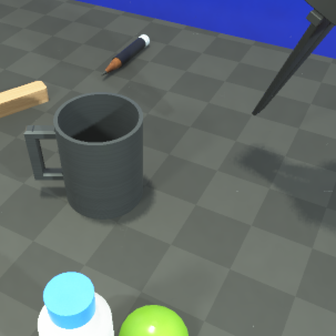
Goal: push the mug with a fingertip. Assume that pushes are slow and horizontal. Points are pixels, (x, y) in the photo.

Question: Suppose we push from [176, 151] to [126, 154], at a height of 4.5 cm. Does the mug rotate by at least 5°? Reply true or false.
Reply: false
